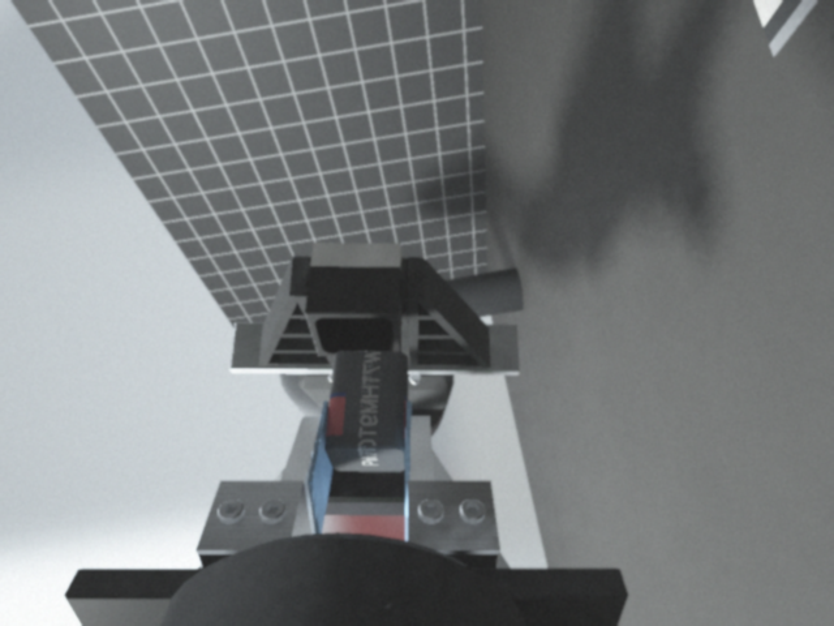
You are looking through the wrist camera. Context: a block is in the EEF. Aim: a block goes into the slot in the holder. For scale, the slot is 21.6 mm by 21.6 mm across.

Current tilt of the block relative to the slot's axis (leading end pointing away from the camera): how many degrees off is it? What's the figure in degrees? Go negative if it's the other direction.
0
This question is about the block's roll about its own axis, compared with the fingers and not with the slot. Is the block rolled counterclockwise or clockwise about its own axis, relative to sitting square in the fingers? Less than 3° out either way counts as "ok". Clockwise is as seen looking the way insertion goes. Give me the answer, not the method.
ok
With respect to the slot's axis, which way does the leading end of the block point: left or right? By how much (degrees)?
1° right
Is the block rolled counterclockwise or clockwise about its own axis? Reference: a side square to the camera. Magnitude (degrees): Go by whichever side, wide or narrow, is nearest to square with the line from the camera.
5° counterclockwise
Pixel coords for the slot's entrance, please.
[355, 336]
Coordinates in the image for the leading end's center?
[372, 366]
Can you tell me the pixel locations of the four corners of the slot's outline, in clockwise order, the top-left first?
[312, 317], [392, 317], [394, 354], [323, 354]
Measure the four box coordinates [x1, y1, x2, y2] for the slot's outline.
[312, 317, 394, 354]
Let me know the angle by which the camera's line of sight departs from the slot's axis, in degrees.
61
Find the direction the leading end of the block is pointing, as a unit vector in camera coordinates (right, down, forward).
[0.02, -0.85, 0.52]
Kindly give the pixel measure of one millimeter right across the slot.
3.5
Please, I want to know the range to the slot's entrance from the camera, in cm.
16.4 cm
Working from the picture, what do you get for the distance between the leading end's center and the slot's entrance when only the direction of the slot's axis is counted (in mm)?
9
